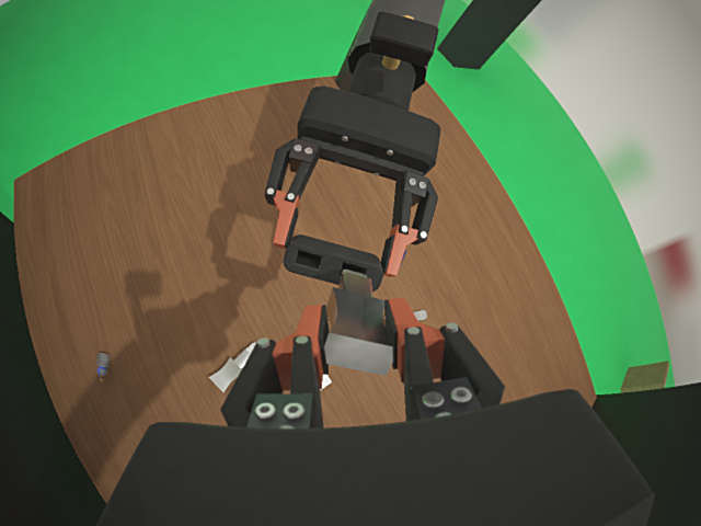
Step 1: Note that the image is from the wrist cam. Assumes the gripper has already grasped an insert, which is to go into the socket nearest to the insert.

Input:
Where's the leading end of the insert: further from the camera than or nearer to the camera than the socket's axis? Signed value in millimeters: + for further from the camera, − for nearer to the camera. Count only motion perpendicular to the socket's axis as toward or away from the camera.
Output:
-1

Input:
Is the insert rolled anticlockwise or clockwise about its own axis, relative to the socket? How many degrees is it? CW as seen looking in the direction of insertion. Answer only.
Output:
0 degrees

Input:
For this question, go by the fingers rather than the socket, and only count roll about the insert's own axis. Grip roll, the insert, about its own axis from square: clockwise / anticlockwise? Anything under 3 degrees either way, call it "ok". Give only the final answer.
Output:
Clockwise

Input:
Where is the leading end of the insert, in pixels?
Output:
[353, 275]

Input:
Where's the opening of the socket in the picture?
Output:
[352, 272]

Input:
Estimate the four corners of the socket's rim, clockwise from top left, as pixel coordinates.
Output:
[342, 262], [366, 269], [362, 281], [339, 275]

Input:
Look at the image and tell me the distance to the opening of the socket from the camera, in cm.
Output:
20.8 cm

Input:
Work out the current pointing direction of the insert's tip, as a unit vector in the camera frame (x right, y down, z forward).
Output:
[-0.02, -0.35, 0.94]

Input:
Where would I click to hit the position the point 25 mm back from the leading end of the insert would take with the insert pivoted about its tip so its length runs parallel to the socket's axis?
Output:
[354, 291]

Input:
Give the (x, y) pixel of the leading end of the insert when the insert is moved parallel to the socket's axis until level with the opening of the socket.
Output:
[352, 270]
